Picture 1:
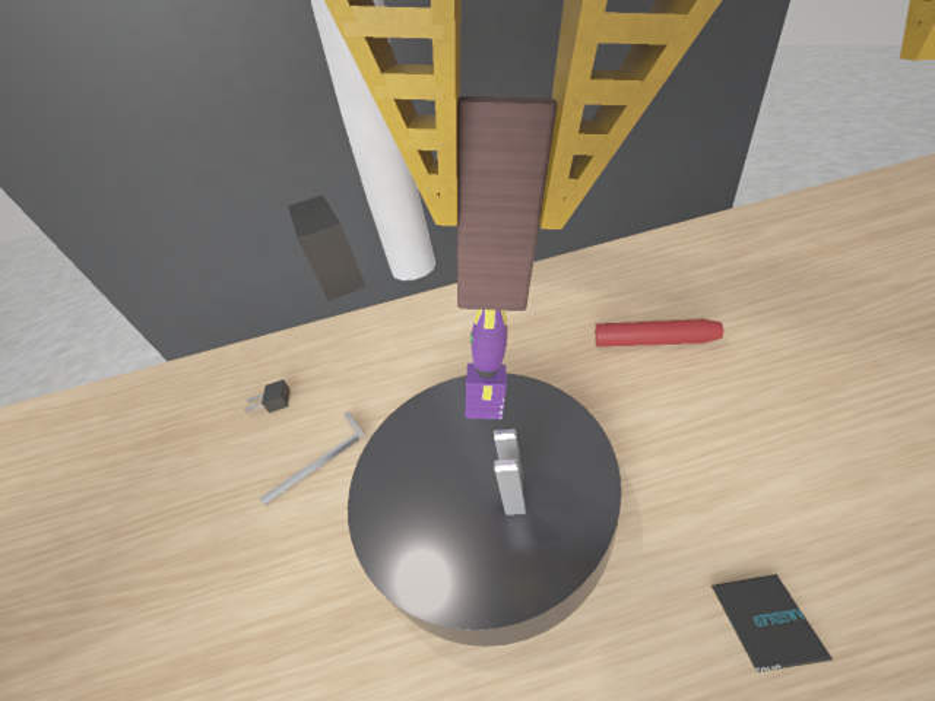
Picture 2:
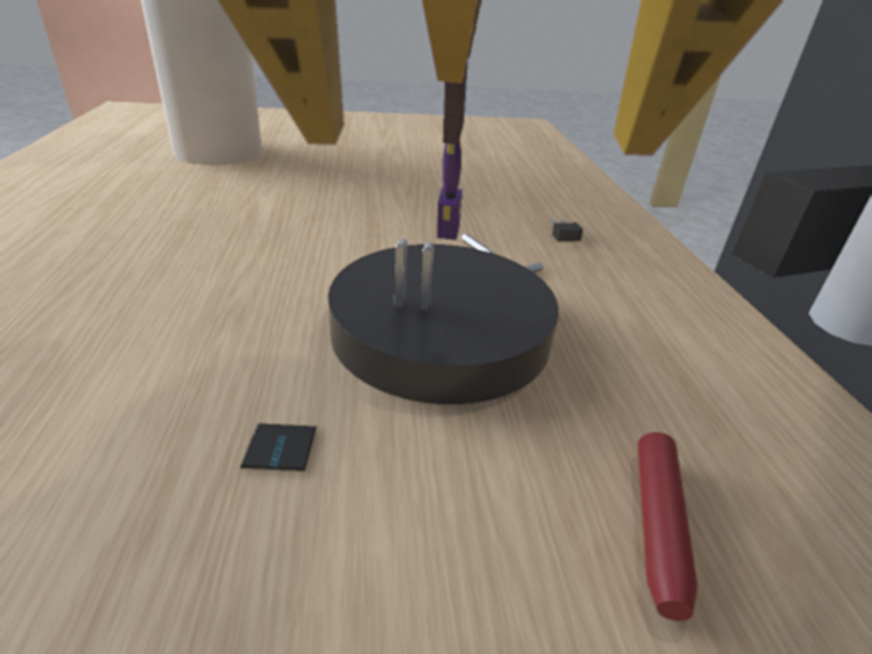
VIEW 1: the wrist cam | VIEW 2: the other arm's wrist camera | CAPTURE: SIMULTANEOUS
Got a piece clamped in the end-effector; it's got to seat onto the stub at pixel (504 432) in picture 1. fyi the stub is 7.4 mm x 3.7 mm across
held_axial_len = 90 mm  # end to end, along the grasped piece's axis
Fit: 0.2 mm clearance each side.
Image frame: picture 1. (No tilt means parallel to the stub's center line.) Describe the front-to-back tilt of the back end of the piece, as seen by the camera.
Leaning toward the camera

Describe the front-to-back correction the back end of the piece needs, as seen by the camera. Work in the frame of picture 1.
Leaning away from the camera

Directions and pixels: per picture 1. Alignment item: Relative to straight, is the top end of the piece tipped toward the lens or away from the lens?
The top end is tipped 2° toward the lens.

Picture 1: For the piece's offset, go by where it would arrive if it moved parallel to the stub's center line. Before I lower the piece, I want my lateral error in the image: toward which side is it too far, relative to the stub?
The left.

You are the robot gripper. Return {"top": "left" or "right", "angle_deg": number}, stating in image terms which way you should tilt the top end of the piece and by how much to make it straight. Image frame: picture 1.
{"top": "left", "angle_deg": 11}

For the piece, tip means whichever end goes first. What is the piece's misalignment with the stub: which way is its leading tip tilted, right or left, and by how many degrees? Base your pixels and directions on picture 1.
Left, 11 degrees

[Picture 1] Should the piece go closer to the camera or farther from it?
Closer
